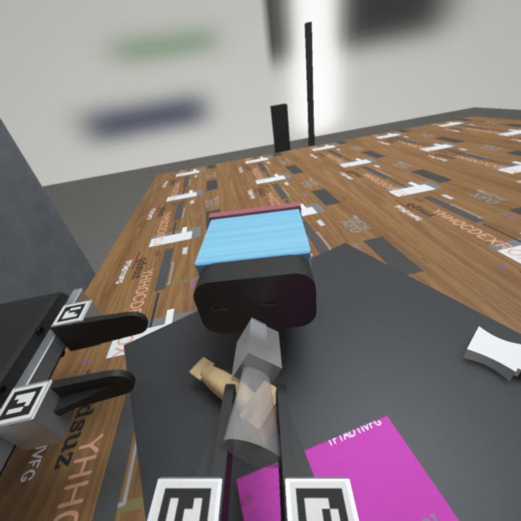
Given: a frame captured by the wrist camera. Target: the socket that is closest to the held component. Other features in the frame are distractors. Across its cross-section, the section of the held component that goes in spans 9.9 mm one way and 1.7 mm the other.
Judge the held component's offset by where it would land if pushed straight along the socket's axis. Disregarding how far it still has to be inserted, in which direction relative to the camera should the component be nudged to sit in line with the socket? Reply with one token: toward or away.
toward
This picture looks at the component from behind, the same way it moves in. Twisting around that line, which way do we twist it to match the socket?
Counterclockwise.
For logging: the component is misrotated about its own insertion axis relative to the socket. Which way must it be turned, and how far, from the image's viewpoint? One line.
counterclockwise 36 degrees
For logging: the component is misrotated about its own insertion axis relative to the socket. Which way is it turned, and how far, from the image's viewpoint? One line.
clockwise 36 degrees
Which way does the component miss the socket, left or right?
left
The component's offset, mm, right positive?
-7.3 mm
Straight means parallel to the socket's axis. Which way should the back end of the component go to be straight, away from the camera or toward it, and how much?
Away from the camera, 16 degrees.
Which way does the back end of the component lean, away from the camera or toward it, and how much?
Toward the camera, 16 degrees.
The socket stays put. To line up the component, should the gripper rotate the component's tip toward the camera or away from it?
Rotate the tip 16° toward the camera.
